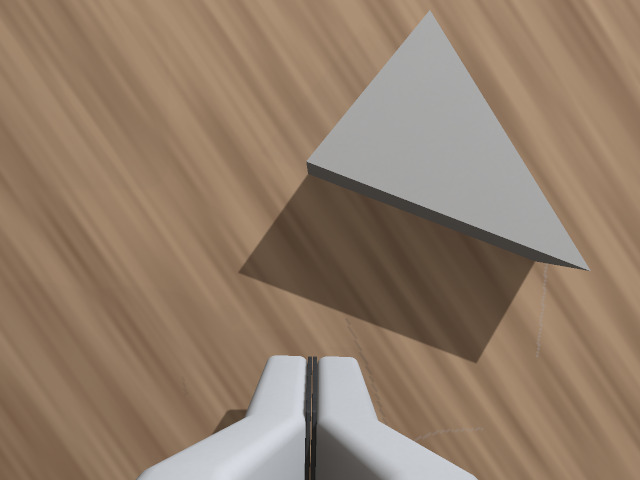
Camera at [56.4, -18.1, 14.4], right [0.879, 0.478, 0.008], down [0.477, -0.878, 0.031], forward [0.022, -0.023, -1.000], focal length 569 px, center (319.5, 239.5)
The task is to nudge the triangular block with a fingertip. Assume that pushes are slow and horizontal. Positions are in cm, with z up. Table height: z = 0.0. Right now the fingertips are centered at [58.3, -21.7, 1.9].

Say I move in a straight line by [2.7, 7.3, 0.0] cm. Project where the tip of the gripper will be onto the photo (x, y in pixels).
[578, 171]

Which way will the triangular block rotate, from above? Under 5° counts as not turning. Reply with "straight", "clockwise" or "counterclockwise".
counterclockwise
